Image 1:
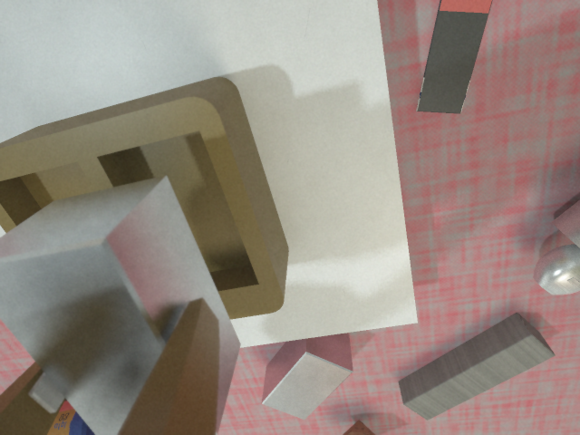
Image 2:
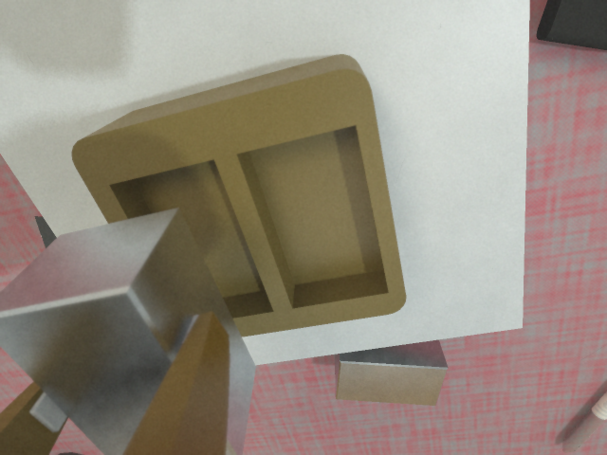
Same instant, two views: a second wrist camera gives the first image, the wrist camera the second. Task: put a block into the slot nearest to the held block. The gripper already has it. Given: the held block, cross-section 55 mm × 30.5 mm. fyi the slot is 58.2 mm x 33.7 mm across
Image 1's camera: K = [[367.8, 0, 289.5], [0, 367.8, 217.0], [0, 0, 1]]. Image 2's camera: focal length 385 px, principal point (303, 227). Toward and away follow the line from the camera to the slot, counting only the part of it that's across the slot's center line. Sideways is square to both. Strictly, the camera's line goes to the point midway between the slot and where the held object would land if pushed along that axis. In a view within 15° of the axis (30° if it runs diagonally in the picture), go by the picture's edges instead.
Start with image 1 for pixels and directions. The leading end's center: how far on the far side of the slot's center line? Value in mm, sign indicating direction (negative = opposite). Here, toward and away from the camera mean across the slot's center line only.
0
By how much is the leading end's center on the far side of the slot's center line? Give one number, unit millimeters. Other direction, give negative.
0
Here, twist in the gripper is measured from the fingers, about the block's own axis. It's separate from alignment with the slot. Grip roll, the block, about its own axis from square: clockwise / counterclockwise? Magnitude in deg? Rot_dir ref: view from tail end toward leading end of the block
8 deg clockwise
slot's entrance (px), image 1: (185, 226)
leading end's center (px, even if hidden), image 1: (157, 277)
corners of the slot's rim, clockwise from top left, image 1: (96, 156), (199, 130), (259, 284), (174, 298)
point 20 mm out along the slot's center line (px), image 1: (164, 262)
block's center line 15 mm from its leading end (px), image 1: (132, 316)
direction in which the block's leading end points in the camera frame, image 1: [0.08, -0.48, 0.87]
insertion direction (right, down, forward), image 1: [0.05, -0.50, 0.86]
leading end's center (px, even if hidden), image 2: (169, 306)
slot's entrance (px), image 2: (198, 253)
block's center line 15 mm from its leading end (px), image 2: (149, 350)
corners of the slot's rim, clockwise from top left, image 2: (109, 184), (214, 159), (273, 311), (186, 325)
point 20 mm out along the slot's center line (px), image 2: (178, 293)
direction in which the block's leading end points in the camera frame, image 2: [0.02, -0.52, 0.85]
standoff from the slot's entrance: 26 mm
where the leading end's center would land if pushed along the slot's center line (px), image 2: (197, 252)
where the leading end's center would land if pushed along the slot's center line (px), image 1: (185, 227)
